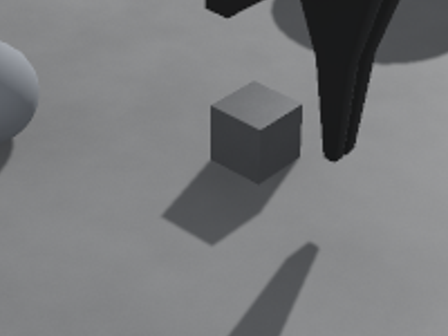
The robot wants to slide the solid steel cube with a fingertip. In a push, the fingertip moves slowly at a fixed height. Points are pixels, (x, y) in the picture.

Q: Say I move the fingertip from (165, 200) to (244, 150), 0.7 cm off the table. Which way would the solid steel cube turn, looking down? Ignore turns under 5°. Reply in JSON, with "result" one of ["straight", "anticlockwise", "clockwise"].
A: {"result": "straight"}
